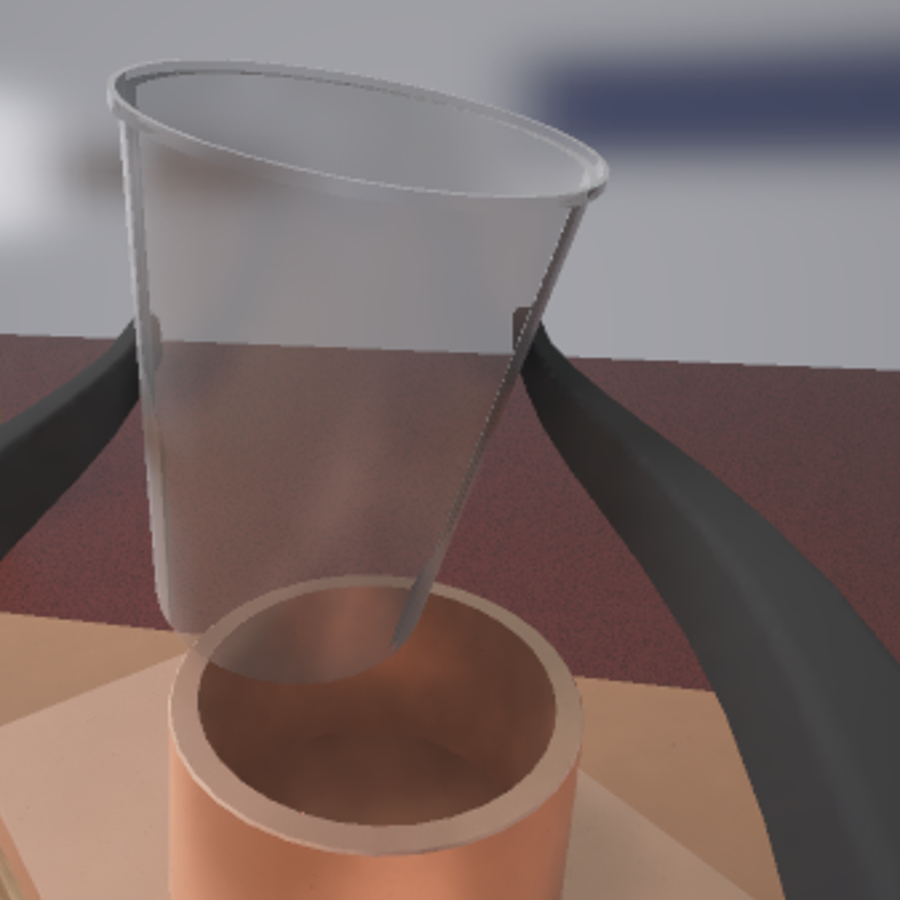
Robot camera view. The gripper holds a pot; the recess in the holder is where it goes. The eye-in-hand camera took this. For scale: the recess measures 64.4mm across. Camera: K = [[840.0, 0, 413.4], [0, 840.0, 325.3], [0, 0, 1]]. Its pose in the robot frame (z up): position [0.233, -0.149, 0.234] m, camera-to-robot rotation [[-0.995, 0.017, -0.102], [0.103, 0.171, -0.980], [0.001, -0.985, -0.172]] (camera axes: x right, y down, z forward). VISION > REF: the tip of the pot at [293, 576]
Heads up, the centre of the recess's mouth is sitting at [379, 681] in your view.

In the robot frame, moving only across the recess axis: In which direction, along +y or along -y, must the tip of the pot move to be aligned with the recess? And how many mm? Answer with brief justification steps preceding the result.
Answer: Move right ≈ 17.2 mm, along [-1.00, 0.03, -0.06]
Move to the far side ≈ -20.1 mm, along [-0.04, -1.00, 0.07]
y: 17.2 × 0.03 + -20.1 × -1.0 = 20.6 mm
Answer: 20.6 mm +y
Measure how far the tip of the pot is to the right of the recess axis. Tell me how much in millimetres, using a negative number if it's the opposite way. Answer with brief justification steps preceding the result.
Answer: Leading end at [293, 576], recess at [379, 681]
Gap along the axis ≈ 9.1 mm
Pushed straight in, it lands at [292, 616]
Its miss has a component of 89.4 px left
Scale that way ≈ 5.19 px/mm
Offset = 89.4 / 5.19 = 17.2 mm
Answer: -17.2
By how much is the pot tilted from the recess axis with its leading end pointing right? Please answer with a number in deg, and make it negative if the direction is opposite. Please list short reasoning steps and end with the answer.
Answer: Leading end at [293, 576]
50 mm back along its center line: [328, 358]
If it were straight, that would be at [301, 336]
The difference has a component of 30.0 px right
At about 5.53 px/mm, that's 30.0 / 5.53 = 5.4 mm
Its tail end leans asin(5.4 / 50) = 6° that way, so its leading end points left
Answer: -6
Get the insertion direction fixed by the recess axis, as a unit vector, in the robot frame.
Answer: [0.06, -0.08, -1.00]
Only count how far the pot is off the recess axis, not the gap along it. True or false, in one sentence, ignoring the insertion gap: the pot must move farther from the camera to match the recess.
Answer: False, it must not move farther from the camera.
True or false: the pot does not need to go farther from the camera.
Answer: True
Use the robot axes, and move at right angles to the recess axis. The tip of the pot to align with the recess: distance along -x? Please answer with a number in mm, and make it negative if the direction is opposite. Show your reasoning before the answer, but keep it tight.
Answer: Move right ≈ 17.2 mm, along [-1.00, 0.03, -0.06]
Move to the far side ≈ -20.1 mm, along [-0.04, -1.00, 0.07]
x: 17.2 × -1.0 + -20.1 × -0.04 = -16.4 mm
Answer: 16.4
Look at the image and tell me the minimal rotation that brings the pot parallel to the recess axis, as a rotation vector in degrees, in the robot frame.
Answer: [11, 6, 0]
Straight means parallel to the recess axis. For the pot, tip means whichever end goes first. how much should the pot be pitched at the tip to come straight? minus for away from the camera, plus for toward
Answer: +11°
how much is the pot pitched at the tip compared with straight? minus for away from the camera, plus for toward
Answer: -11°
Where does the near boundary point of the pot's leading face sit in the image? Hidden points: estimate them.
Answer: [278, 682]
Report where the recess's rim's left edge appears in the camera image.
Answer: [200, 679]
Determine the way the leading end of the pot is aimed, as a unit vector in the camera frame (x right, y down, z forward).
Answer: [-0.18, 0.89, 0.41]
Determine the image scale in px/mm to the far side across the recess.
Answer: 3.6
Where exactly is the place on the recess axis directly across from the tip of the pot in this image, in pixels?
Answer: [381, 637]
